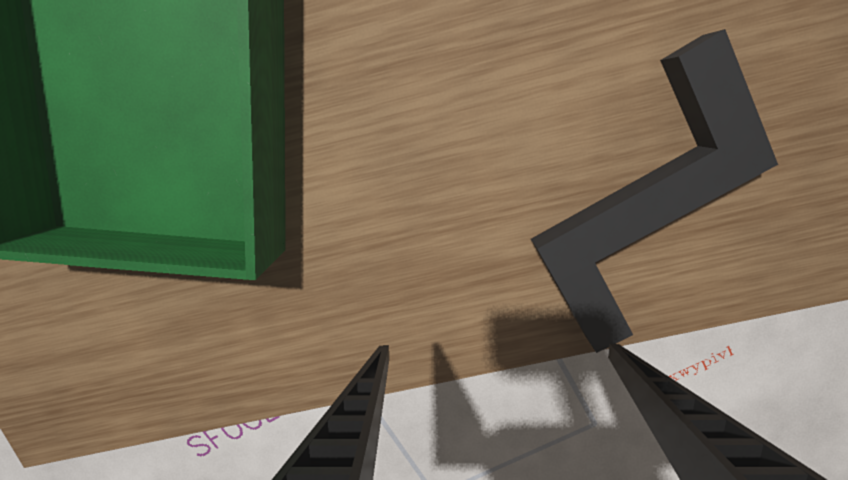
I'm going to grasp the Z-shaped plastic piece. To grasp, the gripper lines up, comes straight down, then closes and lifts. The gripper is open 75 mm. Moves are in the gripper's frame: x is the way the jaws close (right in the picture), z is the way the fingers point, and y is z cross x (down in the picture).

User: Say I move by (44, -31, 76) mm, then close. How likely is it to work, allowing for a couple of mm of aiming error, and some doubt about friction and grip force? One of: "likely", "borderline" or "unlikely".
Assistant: unlikely

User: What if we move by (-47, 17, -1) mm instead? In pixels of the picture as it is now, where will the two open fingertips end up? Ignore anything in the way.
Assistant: (257, 397) and (469, 396)

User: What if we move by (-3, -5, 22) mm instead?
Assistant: (384, 311) and (579, 310)

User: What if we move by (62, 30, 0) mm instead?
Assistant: (564, 424) and (775, 424)

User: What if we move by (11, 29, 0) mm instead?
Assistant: (423, 423) and (632, 423)

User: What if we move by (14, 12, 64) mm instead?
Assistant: (430, 305) and (585, 304)

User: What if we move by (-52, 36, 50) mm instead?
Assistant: (290, 365) and (449, 364)

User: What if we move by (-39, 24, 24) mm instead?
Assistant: (302, 374) and (485, 373)

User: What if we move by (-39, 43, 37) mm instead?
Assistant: (313, 393) and (480, 392)
